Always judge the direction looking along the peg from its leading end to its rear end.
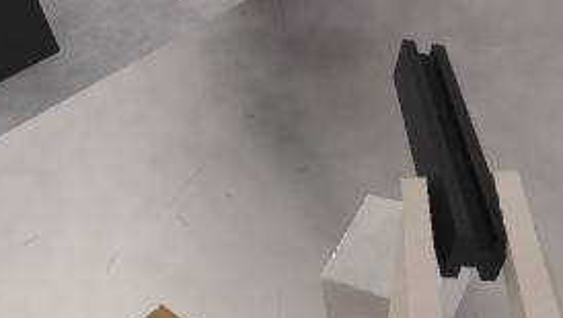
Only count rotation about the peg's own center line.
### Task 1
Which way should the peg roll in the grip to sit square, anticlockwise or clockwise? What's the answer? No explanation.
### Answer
clockwise
